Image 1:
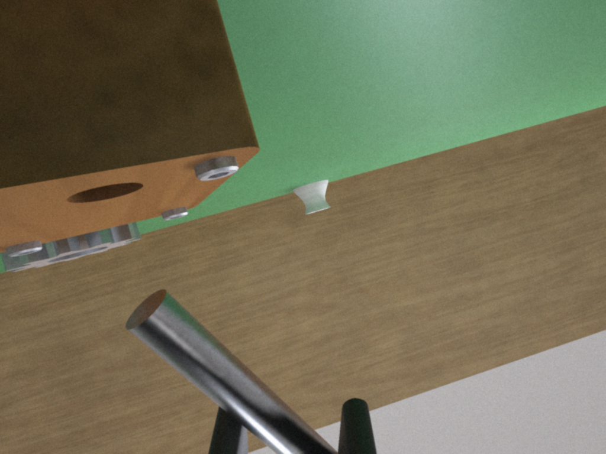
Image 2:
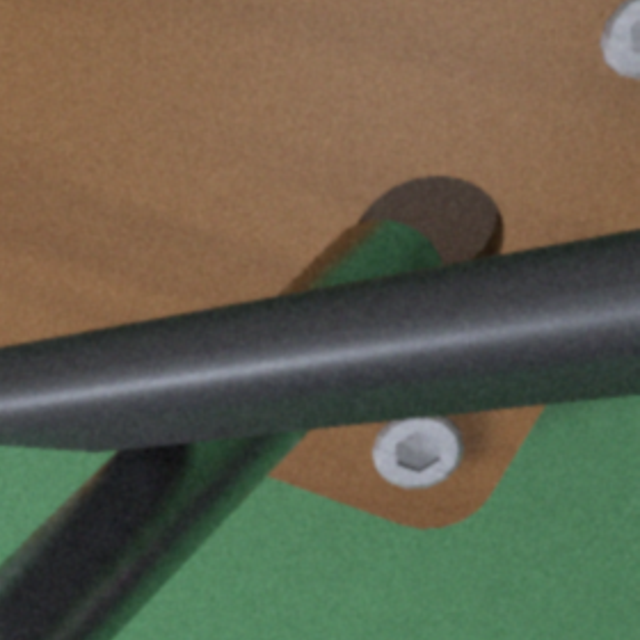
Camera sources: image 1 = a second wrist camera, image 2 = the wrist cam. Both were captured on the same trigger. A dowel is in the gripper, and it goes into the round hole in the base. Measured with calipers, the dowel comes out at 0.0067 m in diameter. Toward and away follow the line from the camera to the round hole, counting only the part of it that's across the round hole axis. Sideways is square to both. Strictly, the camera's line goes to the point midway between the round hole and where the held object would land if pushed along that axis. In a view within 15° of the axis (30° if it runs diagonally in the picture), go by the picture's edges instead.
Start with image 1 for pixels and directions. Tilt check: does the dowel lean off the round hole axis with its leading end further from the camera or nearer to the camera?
Nearer

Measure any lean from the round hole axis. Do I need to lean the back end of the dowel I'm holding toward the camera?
Yes.

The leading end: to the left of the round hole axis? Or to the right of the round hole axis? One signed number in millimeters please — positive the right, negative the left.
1

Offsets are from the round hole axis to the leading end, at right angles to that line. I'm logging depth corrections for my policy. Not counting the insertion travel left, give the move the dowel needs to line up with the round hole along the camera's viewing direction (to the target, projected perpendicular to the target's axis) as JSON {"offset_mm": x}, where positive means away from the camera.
{"offset_mm": -2}

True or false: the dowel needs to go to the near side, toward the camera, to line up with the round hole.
True
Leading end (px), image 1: (146, 308)
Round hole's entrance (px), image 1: (106, 193)
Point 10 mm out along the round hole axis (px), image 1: (129, 269)
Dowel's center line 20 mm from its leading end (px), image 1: (240, 391)
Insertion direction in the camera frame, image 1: [-0.28, -0.96, -0.02]
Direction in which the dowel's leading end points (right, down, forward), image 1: [-0.55, -0.72, -0.41]
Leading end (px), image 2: (382, 270)
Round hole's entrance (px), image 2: (425, 243)
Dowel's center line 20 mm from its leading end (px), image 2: (206, 448)
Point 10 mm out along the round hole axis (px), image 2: (423, 260)
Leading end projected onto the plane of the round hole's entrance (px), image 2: (390, 244)
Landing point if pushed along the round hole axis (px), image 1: (112, 194)
